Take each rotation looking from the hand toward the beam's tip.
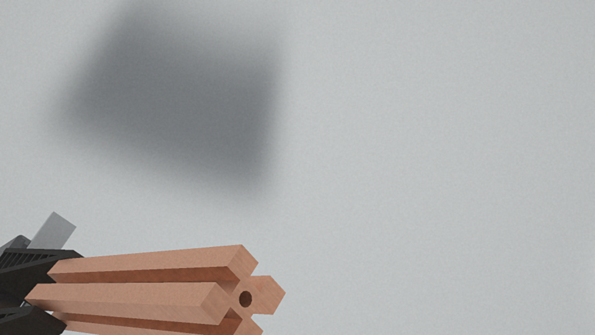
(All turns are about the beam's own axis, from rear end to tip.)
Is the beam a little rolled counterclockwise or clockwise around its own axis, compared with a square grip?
Counterclockwise

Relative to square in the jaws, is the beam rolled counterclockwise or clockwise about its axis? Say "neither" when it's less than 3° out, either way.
Counterclockwise
